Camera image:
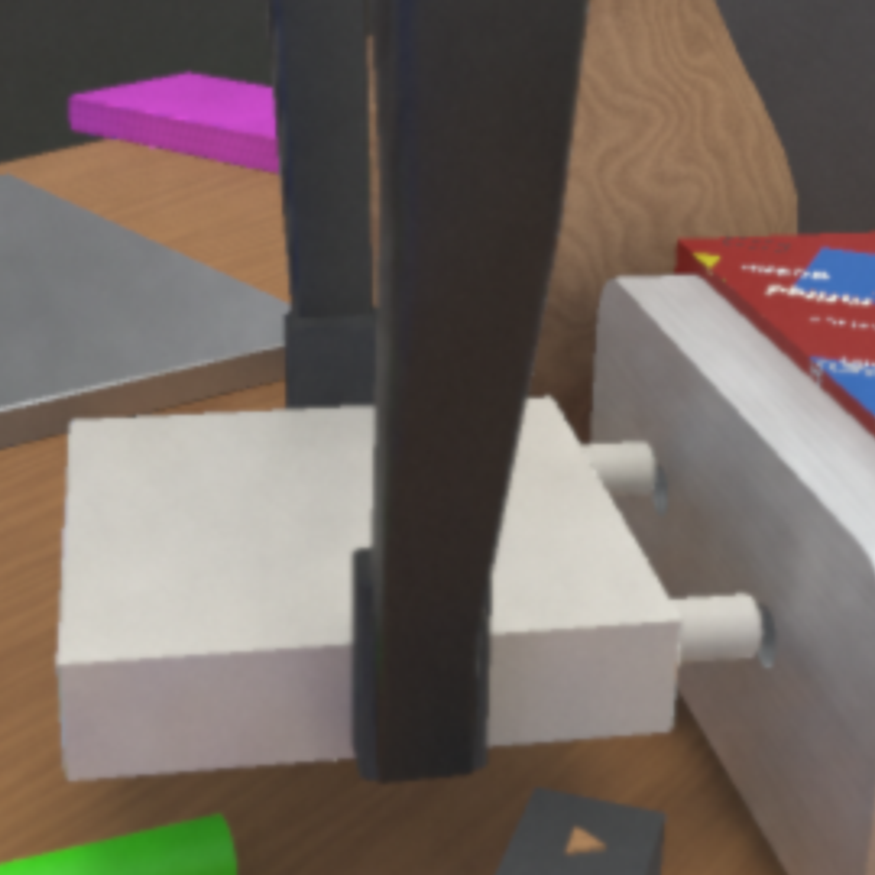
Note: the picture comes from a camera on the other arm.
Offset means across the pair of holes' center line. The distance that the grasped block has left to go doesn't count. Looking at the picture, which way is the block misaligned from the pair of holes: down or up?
Up
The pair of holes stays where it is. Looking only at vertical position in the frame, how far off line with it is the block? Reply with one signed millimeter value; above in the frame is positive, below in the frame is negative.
+2 mm
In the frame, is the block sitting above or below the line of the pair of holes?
Above
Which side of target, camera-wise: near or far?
Near.
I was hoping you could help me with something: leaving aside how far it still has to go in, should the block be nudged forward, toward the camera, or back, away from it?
back
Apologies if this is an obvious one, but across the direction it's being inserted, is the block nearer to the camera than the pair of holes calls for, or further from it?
nearer
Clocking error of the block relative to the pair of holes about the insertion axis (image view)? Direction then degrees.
CW 3 deg
